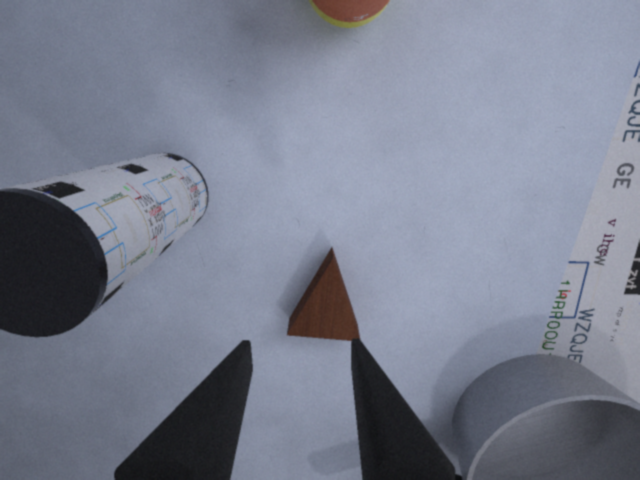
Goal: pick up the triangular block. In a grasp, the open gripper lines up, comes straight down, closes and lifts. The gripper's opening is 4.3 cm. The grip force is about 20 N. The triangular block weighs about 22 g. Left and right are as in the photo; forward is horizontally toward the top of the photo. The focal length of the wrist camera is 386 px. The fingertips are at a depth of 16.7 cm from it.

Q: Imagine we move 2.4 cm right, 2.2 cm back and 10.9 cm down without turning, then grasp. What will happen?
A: A finger hits the triangular block on the way in.
